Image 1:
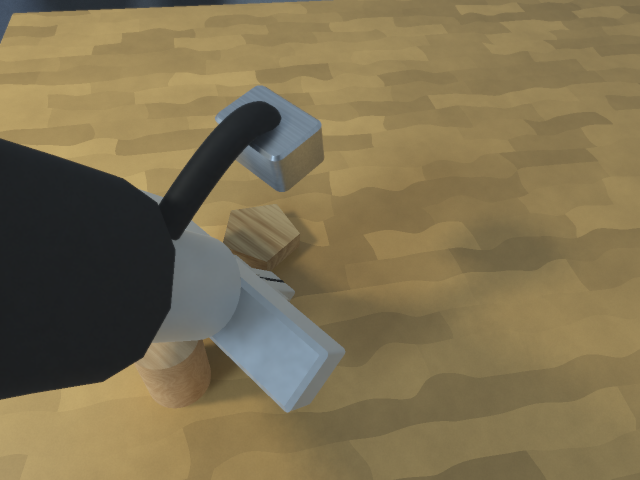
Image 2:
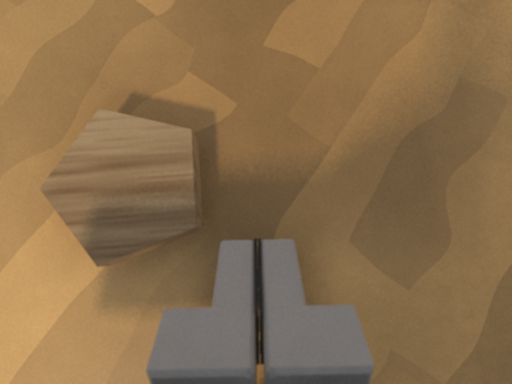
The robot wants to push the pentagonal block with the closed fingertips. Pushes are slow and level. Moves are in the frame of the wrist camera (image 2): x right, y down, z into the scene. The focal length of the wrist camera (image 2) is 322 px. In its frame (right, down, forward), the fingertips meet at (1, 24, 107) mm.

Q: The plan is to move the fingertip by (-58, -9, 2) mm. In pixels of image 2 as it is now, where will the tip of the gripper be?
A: (87, 234)

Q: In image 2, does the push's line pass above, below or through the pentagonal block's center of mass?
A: Below it

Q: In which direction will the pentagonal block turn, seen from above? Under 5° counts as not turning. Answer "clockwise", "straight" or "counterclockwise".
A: clockwise
